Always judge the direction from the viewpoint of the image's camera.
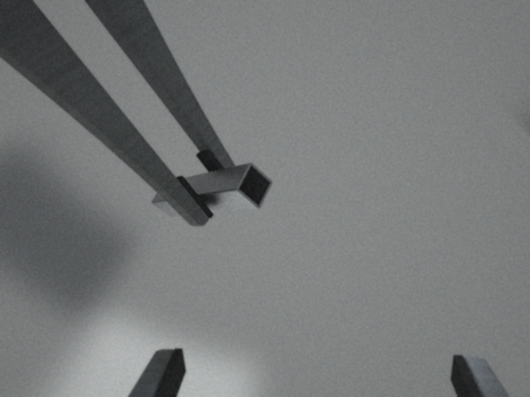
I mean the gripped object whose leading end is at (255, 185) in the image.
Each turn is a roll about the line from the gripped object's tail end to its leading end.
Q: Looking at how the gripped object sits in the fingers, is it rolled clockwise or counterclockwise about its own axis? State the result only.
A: counterclockwise
